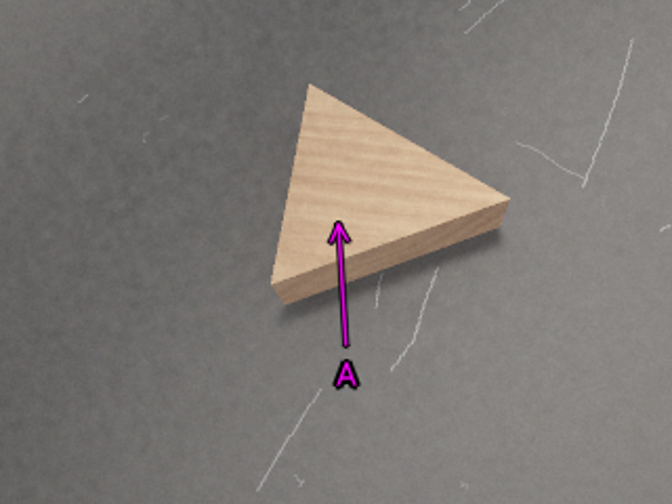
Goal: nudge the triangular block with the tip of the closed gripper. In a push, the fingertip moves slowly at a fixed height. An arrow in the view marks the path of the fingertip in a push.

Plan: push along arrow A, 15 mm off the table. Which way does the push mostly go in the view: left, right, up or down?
up

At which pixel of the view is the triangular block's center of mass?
(365, 200)

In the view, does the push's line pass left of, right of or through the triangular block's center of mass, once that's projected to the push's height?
Left of it

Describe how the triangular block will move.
It slides, and turns clockwise by about 30° (seen from above).
